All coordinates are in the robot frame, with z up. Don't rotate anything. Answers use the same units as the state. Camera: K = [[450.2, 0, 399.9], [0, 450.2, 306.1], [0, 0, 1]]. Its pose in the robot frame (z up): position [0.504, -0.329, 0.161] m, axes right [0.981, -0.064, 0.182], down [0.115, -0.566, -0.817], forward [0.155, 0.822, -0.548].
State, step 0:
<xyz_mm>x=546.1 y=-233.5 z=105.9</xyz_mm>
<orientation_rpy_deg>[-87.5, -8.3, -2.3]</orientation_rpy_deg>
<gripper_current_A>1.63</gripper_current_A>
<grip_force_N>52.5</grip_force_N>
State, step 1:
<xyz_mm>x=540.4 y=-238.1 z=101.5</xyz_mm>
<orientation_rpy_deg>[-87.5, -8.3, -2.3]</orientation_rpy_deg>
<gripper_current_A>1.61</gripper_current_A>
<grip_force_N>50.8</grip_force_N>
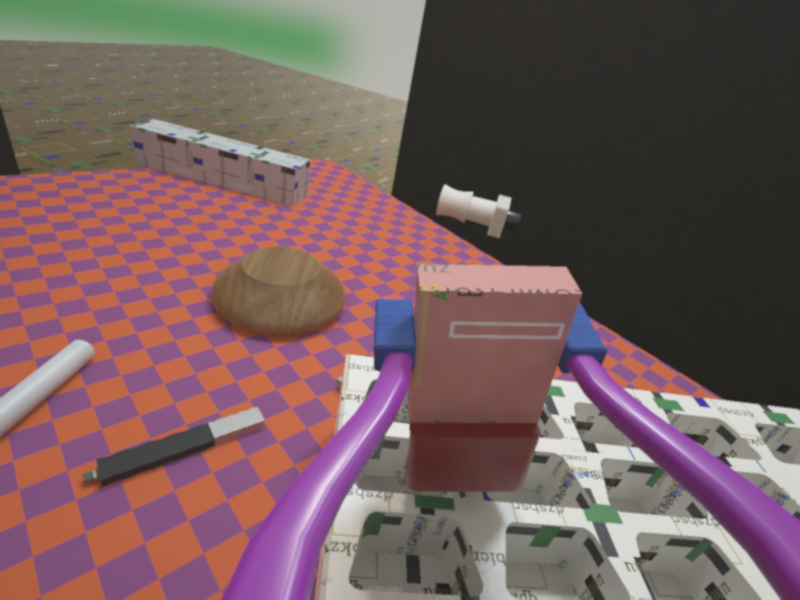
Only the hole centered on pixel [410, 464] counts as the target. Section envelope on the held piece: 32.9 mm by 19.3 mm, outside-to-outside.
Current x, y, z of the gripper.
x=540.4 y=-238.1 z=101.5

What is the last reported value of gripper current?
1.61 A
